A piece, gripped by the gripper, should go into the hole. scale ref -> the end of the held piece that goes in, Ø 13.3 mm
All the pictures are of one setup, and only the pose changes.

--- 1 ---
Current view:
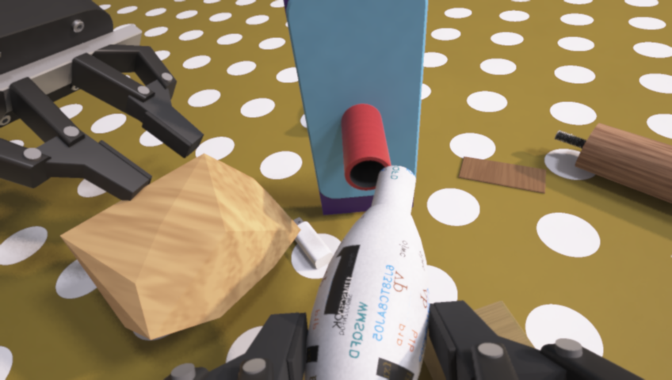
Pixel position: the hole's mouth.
(368, 174)
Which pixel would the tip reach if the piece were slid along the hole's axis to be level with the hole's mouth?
(396, 172)

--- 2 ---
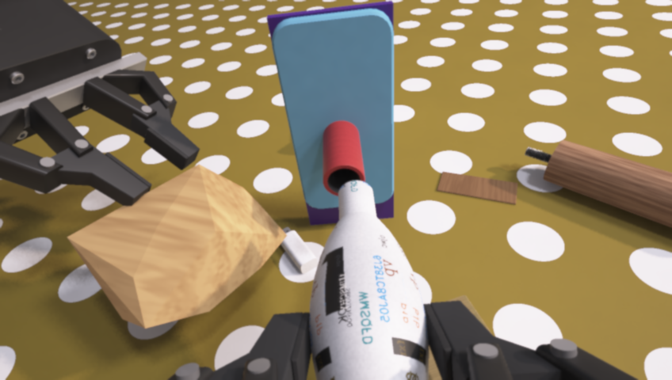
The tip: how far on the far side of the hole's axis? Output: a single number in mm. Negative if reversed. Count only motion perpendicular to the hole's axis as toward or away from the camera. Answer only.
-2
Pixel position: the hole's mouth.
(344, 181)
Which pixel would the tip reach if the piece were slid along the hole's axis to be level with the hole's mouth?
(353, 176)

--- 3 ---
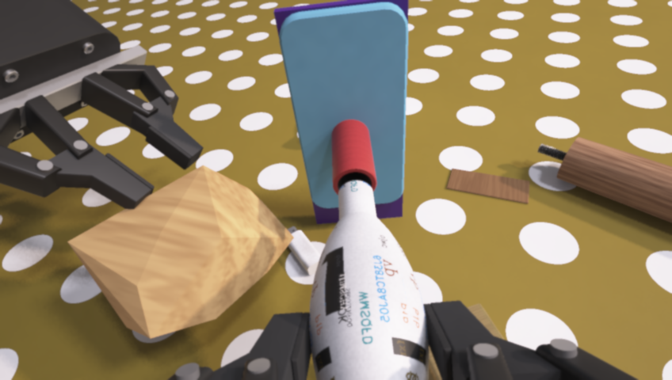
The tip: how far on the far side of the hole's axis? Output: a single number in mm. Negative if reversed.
0
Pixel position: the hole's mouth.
(354, 185)
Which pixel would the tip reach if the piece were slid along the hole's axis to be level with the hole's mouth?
(354, 185)

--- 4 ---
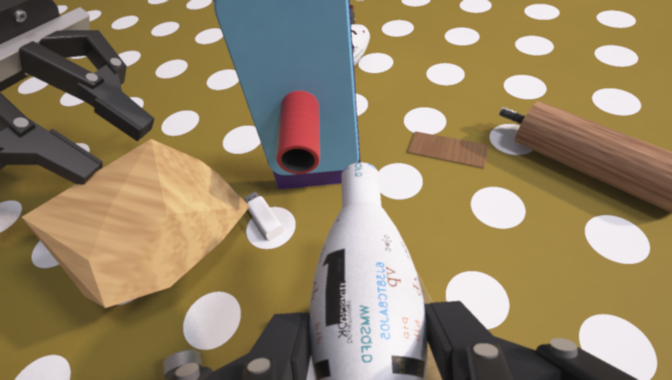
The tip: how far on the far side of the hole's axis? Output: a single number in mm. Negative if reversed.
-8
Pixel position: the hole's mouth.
(298, 160)
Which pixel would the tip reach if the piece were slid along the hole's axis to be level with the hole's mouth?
(356, 145)

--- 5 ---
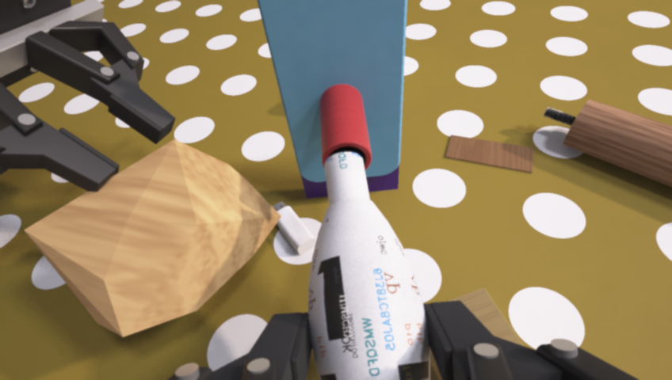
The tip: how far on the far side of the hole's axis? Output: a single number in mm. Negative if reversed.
-1
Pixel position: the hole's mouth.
(347, 160)
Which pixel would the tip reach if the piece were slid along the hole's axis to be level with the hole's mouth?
(343, 158)

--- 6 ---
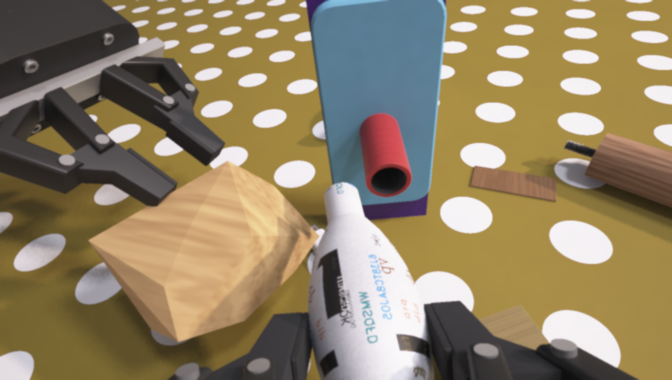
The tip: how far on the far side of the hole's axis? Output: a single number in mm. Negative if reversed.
4
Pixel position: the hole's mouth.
(388, 181)
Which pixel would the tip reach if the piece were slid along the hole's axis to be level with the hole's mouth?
(340, 193)

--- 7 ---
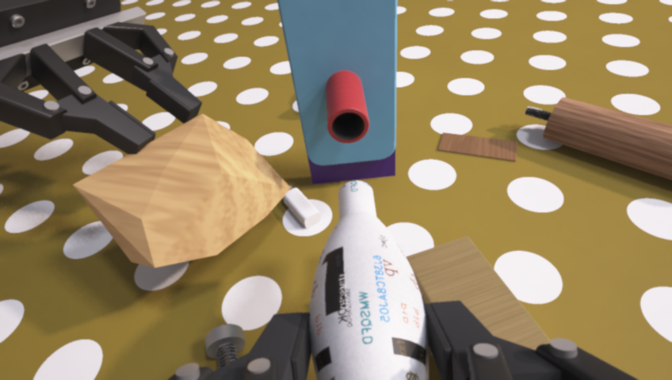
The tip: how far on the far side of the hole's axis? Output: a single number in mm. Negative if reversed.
13
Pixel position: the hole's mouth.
(348, 126)
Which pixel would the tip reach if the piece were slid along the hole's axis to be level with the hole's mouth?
(350, 151)

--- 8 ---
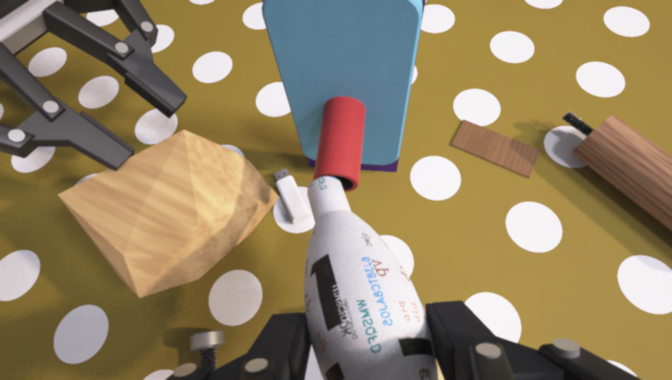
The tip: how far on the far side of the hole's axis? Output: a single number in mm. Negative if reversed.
-1
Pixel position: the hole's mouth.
(335, 183)
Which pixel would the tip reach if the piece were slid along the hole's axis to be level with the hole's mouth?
(324, 181)
